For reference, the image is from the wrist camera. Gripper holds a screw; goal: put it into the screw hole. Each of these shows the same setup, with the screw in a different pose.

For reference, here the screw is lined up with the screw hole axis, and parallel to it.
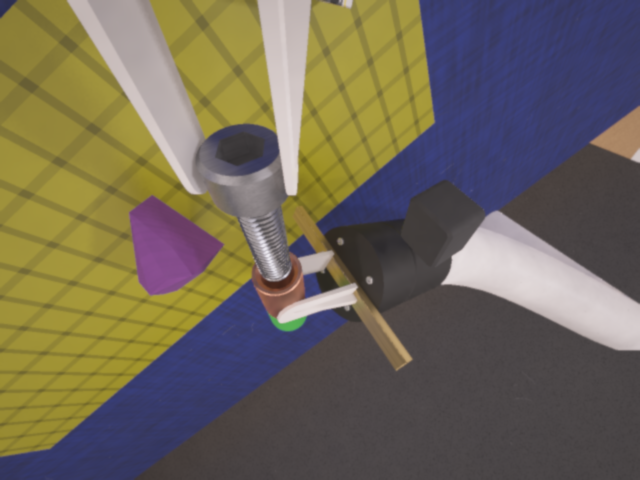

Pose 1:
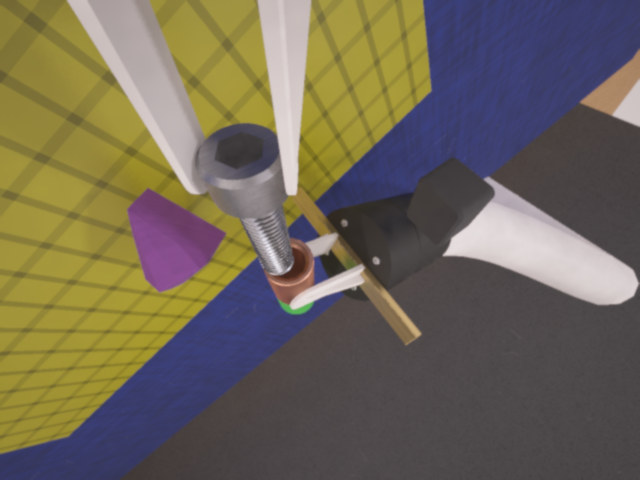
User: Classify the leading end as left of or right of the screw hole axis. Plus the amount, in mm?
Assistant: Left, 4.8 mm
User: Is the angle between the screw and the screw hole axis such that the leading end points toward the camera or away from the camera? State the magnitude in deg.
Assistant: Toward, 3°
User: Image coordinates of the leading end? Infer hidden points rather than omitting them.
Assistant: (277, 260)
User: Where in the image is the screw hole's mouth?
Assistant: (288, 260)
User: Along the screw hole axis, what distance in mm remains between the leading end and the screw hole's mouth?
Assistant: 1.0 mm
